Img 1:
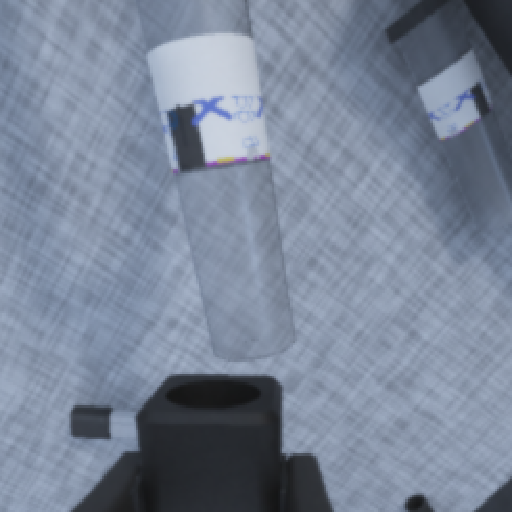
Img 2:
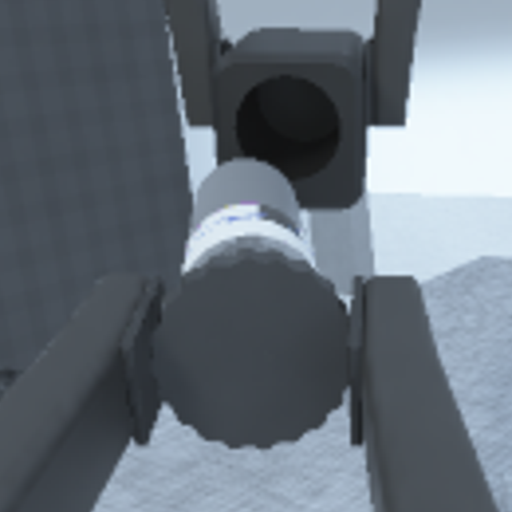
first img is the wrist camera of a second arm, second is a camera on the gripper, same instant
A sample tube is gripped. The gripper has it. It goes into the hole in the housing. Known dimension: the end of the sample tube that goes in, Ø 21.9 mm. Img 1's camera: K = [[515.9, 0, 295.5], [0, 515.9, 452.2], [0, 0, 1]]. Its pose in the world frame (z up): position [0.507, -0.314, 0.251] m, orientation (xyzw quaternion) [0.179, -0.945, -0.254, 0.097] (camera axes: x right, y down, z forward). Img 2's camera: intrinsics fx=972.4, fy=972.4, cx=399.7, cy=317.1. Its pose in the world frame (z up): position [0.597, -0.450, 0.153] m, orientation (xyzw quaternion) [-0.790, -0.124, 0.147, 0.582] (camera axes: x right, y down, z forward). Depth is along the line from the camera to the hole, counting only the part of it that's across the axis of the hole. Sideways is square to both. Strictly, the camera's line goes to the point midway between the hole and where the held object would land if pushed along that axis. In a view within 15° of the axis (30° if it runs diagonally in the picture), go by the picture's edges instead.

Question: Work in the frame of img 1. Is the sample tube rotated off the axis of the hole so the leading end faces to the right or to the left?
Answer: Right
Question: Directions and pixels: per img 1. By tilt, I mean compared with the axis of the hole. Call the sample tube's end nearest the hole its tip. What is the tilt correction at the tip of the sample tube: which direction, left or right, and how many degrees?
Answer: Left, 9°
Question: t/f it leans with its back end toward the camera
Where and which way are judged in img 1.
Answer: true
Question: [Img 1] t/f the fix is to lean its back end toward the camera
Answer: false
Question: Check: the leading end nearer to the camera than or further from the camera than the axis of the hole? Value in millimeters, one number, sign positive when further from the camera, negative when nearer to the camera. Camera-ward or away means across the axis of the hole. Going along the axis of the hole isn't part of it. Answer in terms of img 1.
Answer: 15
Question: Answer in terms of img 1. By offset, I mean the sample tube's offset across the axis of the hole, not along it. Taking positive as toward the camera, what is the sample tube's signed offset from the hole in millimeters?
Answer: -15 mm
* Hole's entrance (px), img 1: (213, 393)
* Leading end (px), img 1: (255, 348)
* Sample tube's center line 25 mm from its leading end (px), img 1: (236, 248)
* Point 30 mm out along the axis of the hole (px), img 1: (207, 260)
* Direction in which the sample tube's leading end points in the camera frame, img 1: [0.14, 0.88, 0.46]
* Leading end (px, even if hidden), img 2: (245, 209)
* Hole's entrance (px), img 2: (288, 129)
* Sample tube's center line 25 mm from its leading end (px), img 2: (247, 239)
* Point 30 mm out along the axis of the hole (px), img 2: (272, 163)
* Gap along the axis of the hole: 7 mm
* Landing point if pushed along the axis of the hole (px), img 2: (250, 199)
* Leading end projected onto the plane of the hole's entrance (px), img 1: (255, 376)
